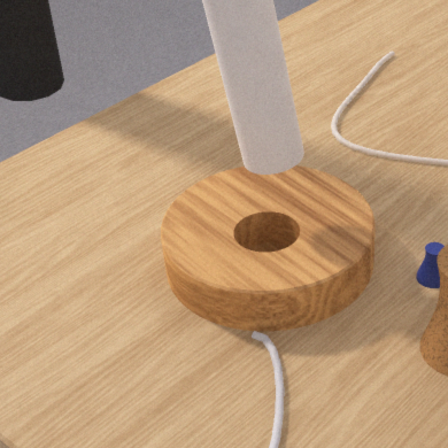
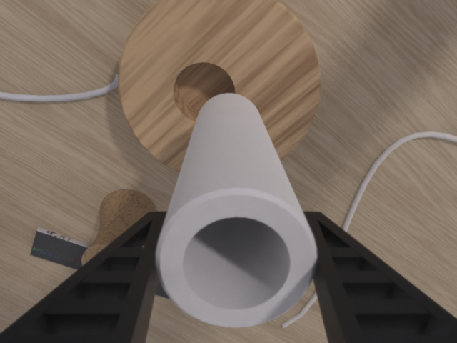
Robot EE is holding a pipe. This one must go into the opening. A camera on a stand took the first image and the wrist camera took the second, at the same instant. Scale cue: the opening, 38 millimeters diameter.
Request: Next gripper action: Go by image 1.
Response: Tilt the pipe's back end 9° to the right, pivoting on its tip. Shift the pipe 6.2 mm to the left and 14.5 mm nearer to the camera. Then slide it straight in.
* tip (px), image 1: [273, 157]
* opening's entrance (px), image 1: [266, 231]
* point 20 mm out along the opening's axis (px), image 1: [265, 202]
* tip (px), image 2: [228, 126]
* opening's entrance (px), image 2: [204, 93]
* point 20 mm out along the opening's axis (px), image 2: [202, 104]
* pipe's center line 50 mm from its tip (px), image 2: [230, 154]
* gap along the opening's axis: 40.3 mm
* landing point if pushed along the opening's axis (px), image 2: [228, 101]
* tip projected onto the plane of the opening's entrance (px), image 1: [276, 215]
